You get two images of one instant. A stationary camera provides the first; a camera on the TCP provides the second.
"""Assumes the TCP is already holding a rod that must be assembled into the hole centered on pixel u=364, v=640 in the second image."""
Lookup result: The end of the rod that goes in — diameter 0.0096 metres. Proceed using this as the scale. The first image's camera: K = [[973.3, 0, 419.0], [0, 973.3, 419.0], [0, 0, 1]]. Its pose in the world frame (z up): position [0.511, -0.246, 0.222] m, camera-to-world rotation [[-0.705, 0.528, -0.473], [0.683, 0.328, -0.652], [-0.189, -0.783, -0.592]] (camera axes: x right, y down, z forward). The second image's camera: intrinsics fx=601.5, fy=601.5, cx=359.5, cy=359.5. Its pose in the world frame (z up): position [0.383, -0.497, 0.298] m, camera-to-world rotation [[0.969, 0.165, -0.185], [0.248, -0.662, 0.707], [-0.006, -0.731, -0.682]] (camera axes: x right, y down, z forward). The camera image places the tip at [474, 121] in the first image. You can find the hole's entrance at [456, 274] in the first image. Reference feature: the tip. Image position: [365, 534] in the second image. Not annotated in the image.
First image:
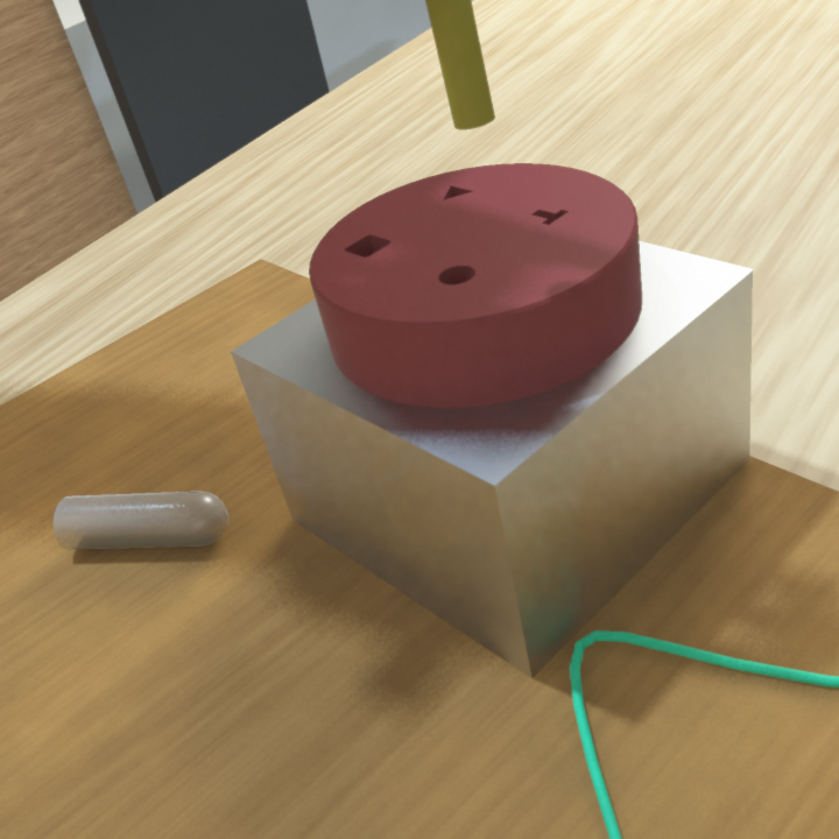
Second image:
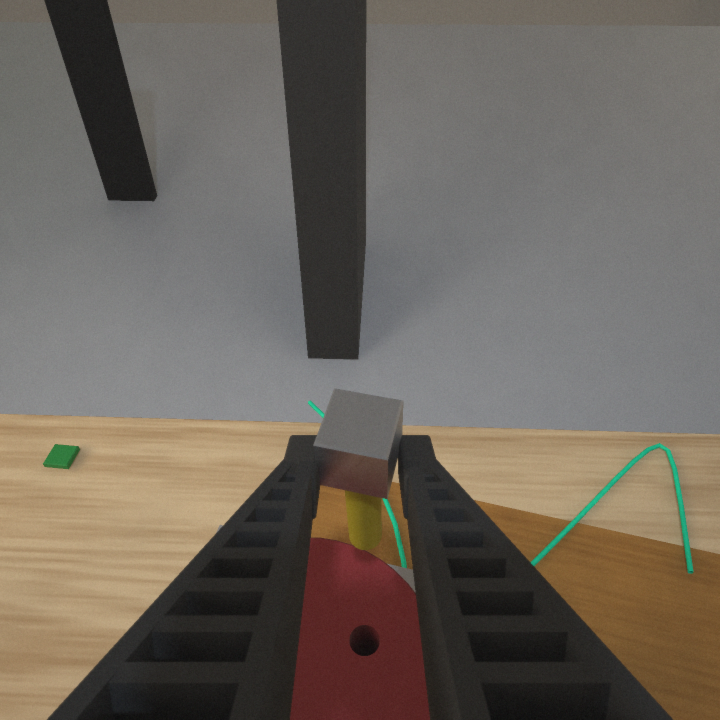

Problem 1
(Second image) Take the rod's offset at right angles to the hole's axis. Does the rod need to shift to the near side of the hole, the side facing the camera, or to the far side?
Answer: near
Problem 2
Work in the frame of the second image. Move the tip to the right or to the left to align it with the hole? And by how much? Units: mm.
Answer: 0.2 mm left
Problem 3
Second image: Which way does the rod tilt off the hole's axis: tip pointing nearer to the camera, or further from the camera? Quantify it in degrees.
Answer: 5 degrees further
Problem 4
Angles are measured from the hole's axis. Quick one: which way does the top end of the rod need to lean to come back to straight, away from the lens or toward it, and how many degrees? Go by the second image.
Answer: Away from the lens, 5°
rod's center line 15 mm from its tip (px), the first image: [460, 56]
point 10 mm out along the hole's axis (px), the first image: [450, 241]
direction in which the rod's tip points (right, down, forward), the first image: [0.24, 0.81, 0.53]
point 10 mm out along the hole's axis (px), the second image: [364, 627]
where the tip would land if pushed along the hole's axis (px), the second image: [365, 600]
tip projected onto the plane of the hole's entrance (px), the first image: [500, 281]
